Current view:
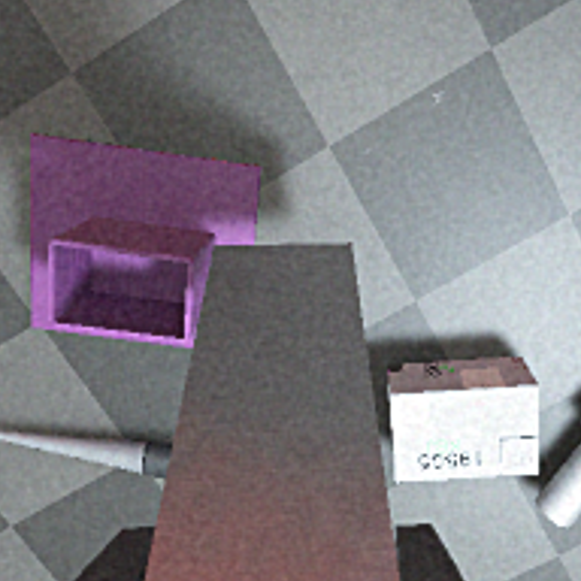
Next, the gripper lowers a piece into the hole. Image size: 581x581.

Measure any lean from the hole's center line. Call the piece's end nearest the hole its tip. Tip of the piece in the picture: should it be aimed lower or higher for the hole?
lower
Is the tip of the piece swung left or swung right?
It's swung left.
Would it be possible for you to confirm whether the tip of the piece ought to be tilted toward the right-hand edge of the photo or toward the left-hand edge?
It ought to be tilted toward the right-hand edge.
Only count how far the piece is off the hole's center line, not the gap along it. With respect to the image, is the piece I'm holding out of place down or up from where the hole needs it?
up
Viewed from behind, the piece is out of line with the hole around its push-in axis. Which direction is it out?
Counterclockwise
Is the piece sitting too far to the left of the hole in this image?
No
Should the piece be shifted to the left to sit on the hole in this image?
Yes
